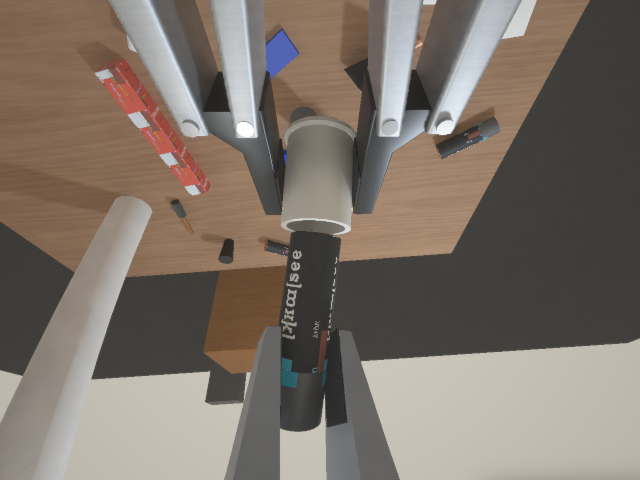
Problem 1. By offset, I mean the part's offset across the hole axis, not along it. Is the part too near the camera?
No

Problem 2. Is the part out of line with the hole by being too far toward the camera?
No

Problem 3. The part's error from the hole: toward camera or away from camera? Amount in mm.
Away from camera, 7.0 mm.

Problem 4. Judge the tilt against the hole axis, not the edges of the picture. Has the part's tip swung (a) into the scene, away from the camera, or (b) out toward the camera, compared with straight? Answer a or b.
b

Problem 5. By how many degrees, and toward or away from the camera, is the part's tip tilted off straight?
3 degrees, toward the camera.

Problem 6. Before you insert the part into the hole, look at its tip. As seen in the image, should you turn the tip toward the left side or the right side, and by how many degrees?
The left side, 4 degrees

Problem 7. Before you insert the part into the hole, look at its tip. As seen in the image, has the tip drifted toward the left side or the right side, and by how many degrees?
The right side, 4 degrees
